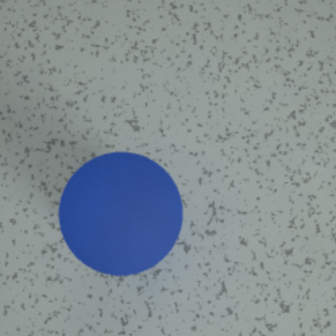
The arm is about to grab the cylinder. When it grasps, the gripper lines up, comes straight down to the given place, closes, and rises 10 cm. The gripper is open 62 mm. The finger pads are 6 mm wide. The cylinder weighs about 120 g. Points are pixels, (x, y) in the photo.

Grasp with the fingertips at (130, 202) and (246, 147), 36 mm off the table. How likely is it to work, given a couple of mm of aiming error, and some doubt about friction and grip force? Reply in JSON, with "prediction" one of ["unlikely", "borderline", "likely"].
{"prediction": "unlikely"}
